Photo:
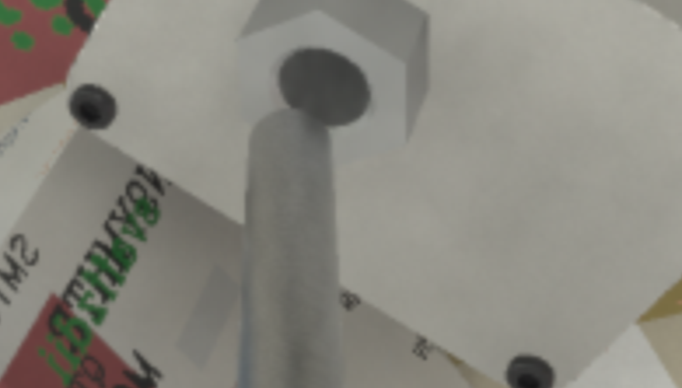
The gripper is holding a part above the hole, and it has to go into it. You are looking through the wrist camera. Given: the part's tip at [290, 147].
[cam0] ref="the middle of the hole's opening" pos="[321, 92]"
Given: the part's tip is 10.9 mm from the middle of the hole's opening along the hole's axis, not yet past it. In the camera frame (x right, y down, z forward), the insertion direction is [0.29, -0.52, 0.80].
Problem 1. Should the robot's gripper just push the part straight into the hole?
Not yet. Tilt the part's back end 11 deg left and 19 deg to the far side, pivoting on its tip. Then guide it straight in.
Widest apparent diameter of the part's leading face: 84 px
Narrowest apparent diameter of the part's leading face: 76 px
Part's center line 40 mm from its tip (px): [290, 321]
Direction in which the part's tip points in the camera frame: [0.00, -0.33, 0.95]
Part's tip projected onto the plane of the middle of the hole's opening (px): [315, 94]
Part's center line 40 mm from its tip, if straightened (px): [174, 387]
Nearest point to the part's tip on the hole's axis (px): [296, 145]
